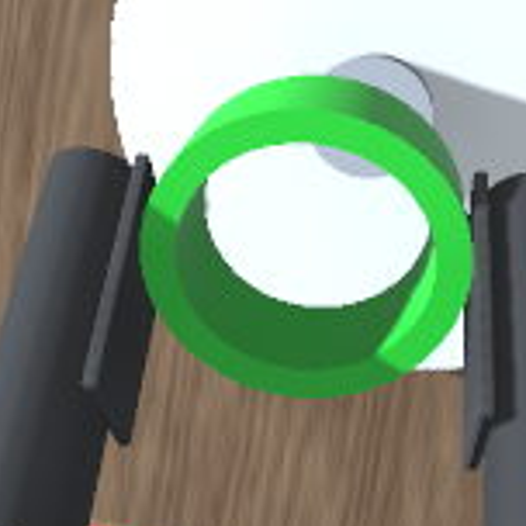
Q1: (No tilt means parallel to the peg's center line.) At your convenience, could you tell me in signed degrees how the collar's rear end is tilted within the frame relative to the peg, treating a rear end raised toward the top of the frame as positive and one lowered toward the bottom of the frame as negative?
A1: -9°

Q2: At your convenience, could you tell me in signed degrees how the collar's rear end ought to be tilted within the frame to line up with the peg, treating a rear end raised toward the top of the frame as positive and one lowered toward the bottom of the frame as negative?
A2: +9°

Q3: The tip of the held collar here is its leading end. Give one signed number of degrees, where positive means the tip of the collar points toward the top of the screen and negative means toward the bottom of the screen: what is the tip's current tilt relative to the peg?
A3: 9

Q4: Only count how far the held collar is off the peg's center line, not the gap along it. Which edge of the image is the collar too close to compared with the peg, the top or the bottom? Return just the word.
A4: bottom

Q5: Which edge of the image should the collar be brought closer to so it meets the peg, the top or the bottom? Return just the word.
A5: top

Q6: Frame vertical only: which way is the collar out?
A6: Toward the bottom
